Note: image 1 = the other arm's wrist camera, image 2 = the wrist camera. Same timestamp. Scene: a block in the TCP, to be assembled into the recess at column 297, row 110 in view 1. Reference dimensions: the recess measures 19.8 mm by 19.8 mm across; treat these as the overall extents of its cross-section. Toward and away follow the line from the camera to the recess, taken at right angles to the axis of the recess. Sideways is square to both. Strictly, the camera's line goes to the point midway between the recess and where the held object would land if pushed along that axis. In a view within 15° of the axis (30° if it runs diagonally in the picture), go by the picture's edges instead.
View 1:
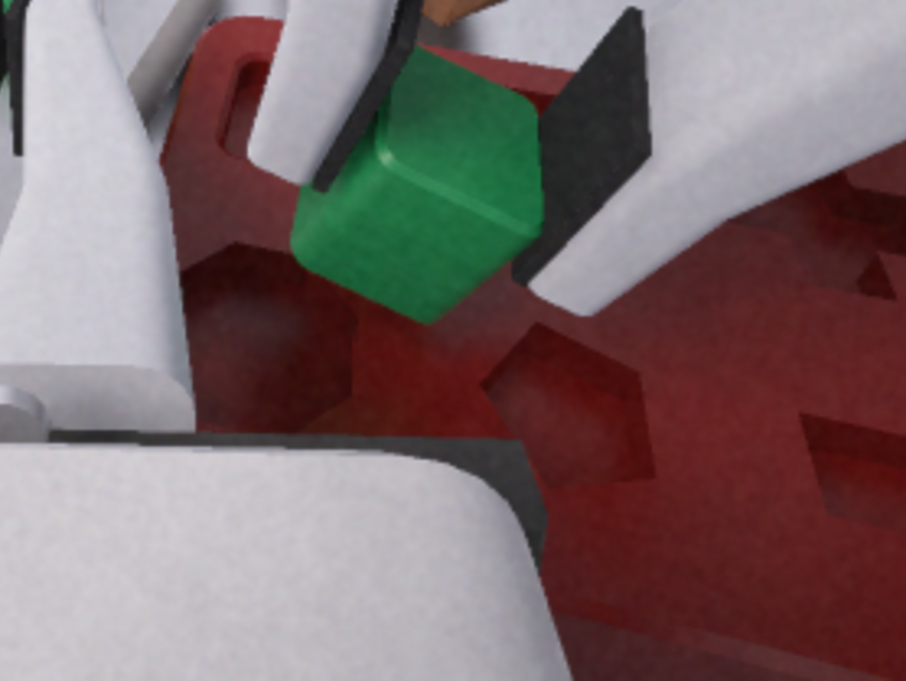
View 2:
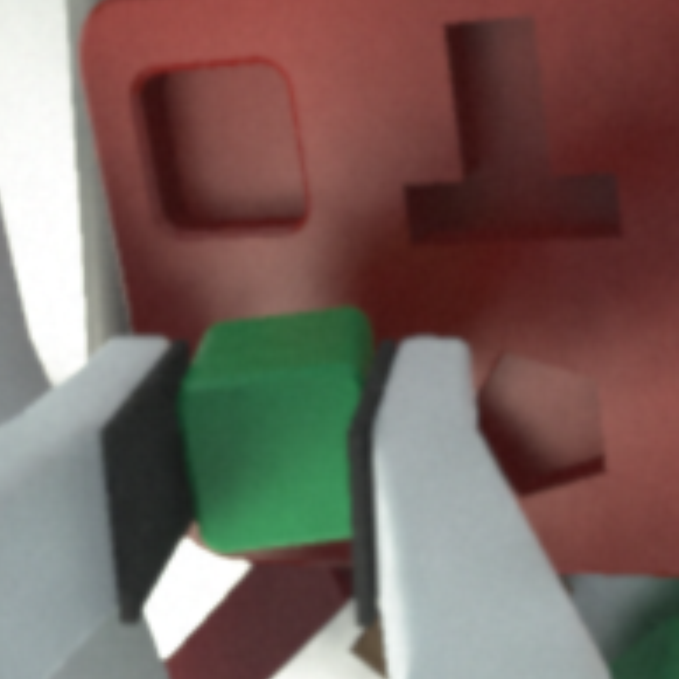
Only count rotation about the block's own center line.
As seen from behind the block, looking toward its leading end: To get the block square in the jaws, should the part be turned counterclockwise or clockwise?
Clockwise
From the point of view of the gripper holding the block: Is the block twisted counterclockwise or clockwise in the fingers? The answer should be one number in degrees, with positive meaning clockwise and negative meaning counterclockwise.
-5
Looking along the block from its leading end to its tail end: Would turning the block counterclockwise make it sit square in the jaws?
Yes
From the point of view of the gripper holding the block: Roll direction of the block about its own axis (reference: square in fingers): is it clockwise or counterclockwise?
Counterclockwise
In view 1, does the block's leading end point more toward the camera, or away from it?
Away
